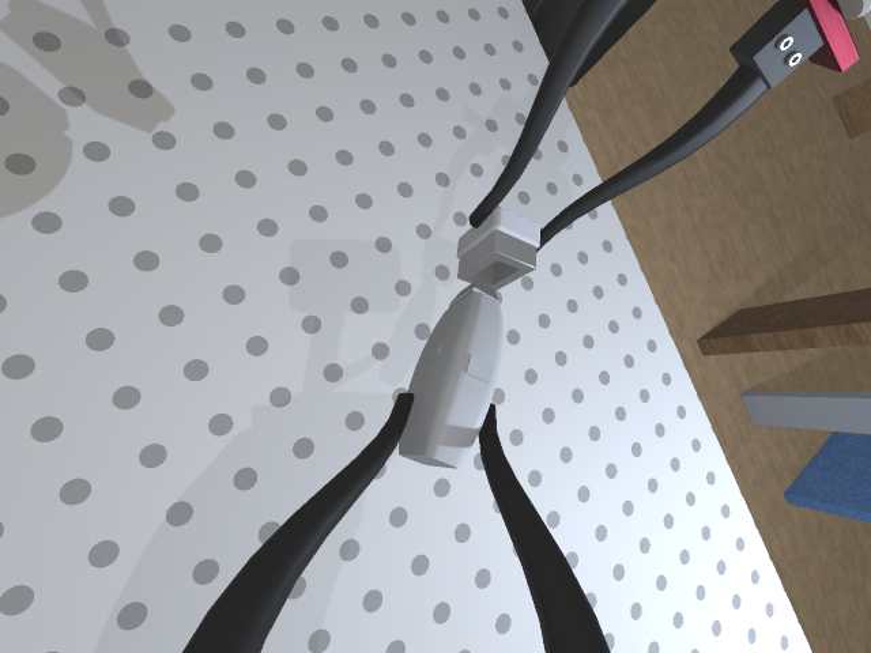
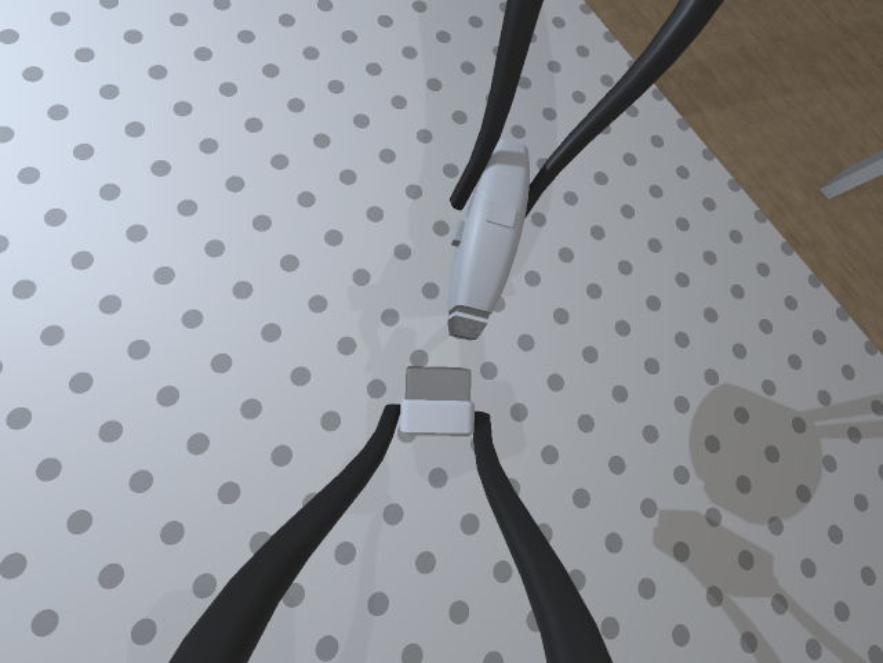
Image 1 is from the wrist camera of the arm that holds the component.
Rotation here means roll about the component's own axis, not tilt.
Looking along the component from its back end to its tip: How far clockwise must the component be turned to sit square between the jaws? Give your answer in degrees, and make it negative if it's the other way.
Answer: -29
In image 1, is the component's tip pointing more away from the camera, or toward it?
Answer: Away
